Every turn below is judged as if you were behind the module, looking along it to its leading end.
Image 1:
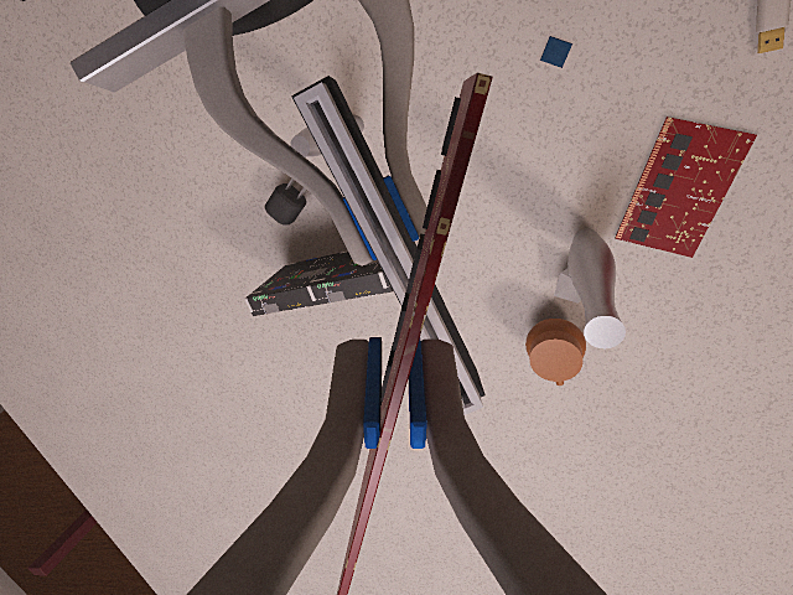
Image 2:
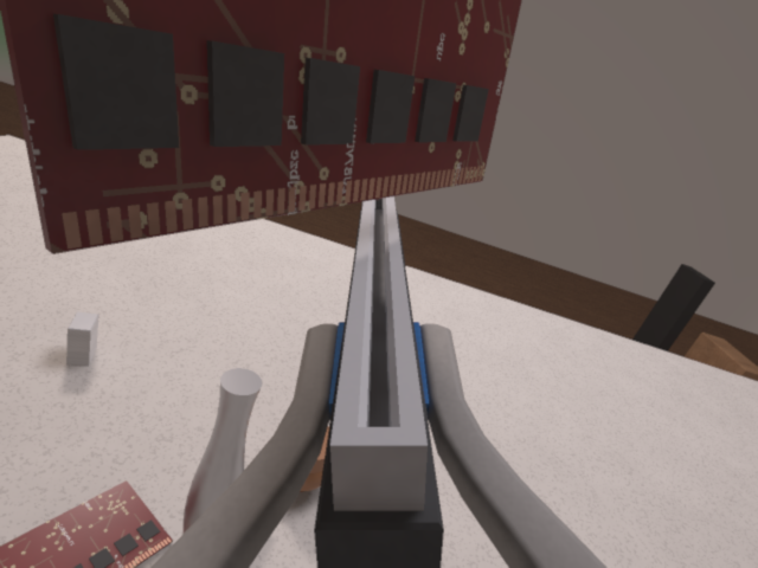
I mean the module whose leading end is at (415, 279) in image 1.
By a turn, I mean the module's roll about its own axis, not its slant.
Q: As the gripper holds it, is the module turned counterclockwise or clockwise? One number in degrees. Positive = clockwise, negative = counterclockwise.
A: +13

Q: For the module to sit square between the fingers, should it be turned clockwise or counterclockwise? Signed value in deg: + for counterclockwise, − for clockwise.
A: +13
